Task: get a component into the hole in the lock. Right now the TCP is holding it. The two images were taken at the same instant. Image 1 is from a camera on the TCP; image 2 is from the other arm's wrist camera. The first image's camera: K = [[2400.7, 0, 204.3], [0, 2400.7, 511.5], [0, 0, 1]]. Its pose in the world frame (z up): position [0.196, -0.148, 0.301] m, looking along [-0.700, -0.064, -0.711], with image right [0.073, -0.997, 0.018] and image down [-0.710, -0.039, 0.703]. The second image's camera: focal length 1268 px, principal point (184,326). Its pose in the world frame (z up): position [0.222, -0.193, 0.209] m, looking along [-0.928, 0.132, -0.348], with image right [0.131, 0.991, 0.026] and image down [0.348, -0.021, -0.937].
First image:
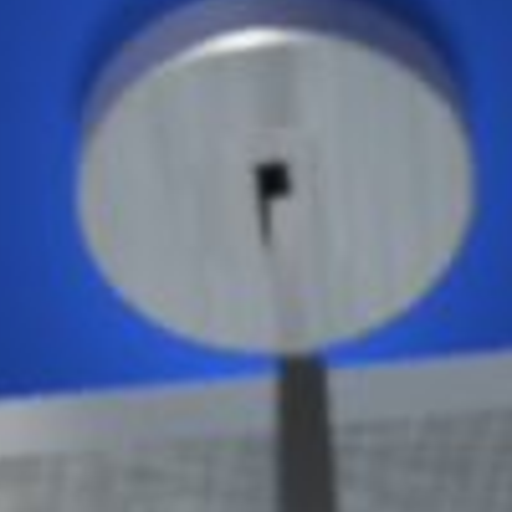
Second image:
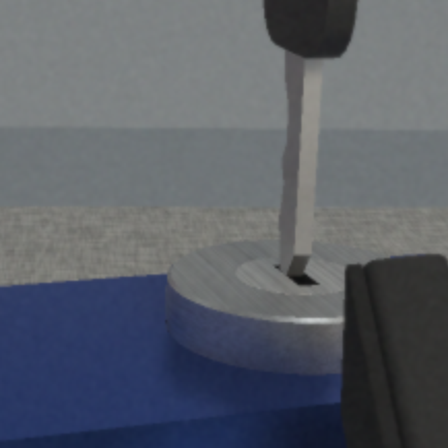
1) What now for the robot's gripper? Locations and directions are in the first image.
Turn the component 5.7 deg counterclockwise, as seen from its rear end. Then push it straight in.
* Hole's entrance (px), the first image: (275,204)
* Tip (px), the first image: (281,211)
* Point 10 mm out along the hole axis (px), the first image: (281,296)
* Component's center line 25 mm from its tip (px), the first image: (297,462)
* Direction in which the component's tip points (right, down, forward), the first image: [-0.02, -0.71, 0.70]
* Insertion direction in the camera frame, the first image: [-0.02, -0.70, 0.71]
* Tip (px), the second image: (291,272)
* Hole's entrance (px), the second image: (295,275)
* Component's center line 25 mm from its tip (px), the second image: (304,35)
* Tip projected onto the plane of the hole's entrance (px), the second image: (291,274)
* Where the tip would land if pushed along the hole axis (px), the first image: (281,209)
